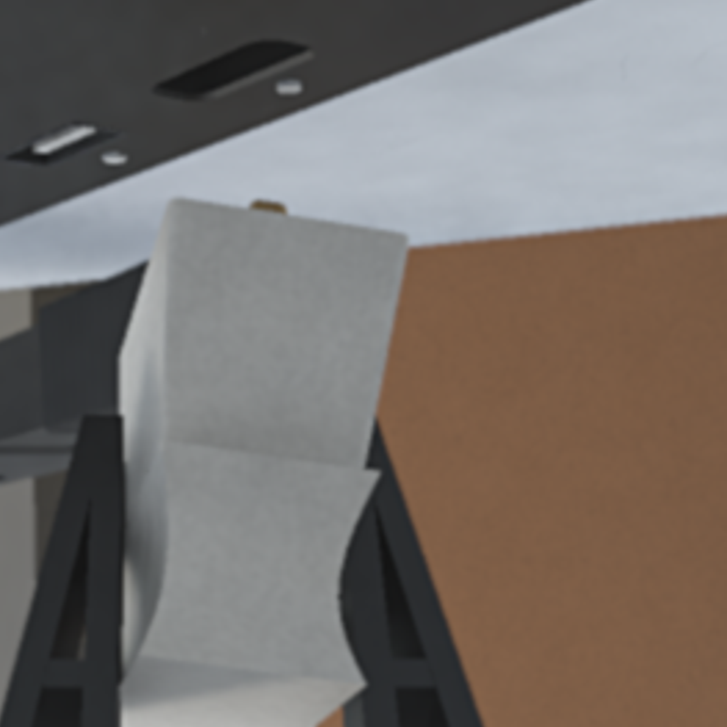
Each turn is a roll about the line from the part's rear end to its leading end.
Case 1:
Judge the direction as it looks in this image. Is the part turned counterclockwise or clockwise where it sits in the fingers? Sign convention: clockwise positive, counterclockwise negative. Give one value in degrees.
8.2
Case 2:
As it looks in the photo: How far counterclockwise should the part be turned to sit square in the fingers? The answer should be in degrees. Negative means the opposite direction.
8.2
